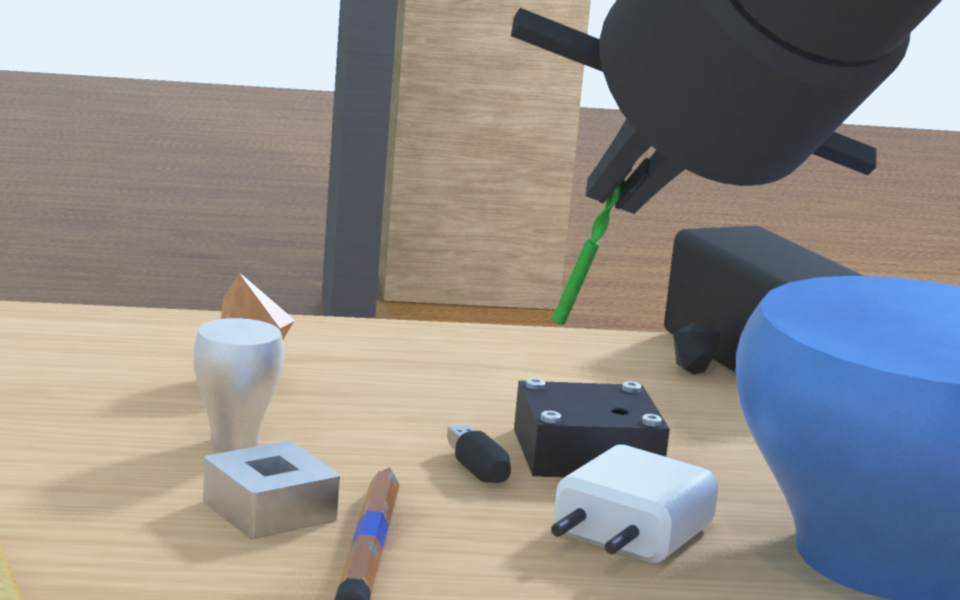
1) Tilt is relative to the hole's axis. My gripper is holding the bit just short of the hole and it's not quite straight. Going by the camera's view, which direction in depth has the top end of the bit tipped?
Away from the camera

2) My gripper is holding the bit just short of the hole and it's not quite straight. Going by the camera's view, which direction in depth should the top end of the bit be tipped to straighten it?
Toward the camera

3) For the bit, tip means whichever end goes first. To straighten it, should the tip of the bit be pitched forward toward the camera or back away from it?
The tip should be pitched back away from the camera.

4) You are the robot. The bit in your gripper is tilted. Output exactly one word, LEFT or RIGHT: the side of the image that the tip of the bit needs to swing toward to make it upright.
RIGHT

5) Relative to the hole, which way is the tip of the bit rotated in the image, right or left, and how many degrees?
Left, 17 degrees

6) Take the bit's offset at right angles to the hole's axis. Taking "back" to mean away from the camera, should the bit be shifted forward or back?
forward

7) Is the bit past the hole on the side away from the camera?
Yes

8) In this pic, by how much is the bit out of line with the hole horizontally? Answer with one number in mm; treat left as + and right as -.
+25.5 mm
